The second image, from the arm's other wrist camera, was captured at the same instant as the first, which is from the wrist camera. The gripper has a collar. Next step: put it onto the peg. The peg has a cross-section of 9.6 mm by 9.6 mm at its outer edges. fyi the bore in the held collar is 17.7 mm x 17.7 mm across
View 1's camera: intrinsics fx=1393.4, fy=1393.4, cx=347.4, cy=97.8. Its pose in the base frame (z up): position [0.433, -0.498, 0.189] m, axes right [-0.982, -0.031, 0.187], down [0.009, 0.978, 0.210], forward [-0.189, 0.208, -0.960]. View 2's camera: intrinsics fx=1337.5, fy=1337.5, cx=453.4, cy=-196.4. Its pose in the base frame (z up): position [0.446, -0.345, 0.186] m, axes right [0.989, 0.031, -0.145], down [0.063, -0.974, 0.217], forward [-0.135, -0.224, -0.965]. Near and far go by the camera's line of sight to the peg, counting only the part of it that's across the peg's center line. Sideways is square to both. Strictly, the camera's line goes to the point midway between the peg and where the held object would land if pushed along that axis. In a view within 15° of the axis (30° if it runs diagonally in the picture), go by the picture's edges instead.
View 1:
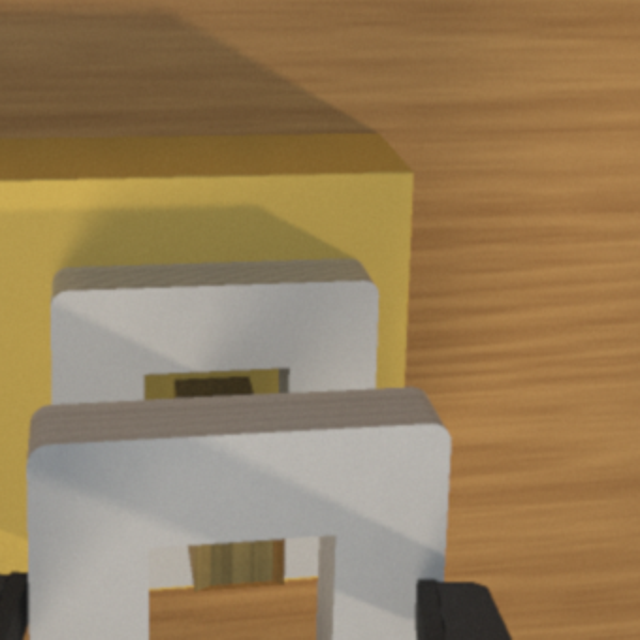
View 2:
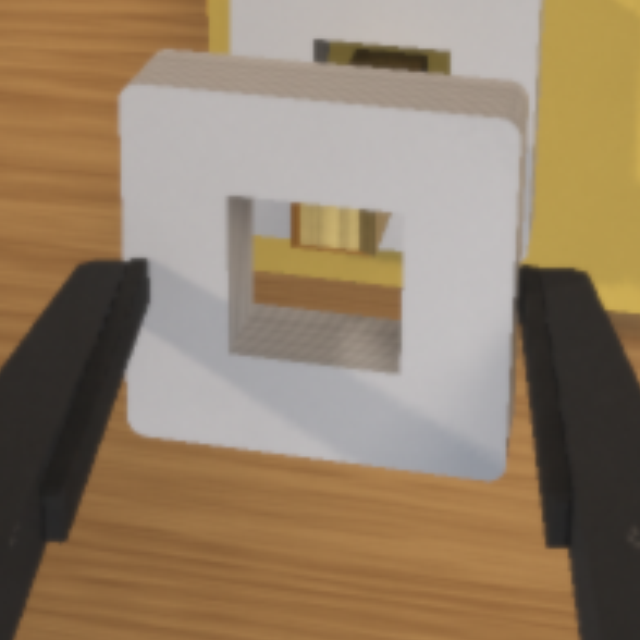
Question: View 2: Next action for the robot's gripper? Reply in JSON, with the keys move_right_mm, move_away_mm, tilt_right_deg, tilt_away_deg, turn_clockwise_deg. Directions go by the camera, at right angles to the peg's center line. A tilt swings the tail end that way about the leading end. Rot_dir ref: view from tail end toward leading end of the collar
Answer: {"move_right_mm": -1.3, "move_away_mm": 0.7, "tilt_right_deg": 0, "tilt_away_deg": 0, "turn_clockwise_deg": 0}
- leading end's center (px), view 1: (232, 575)
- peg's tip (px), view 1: (242, 554)
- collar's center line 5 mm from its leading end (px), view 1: (237, 603)
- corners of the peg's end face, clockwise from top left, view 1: (211, 528), (273, 524), (272, 580), (210, 585)
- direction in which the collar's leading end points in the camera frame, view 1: [-0.19, -0.21, 0.96]
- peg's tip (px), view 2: (329, 220)
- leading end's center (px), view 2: (334, 237)
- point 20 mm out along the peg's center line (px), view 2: (279, 330)
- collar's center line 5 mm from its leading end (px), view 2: (323, 263)
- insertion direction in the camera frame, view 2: [0.15, -0.22, 0.97]
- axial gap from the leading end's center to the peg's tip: 3.6 mm
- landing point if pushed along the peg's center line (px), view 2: (342, 220)
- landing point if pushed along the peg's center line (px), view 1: (228, 557)
